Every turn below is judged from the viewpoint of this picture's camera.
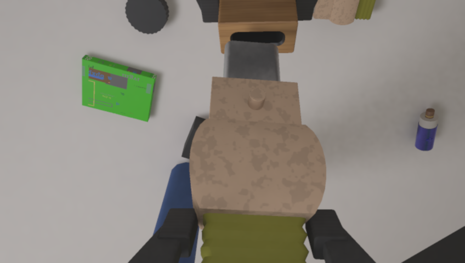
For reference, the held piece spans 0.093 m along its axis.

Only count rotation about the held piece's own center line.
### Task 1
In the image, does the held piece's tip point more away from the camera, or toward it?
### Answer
Away
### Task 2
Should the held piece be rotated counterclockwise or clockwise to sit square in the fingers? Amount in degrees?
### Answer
Counterclockwise, 7.2°
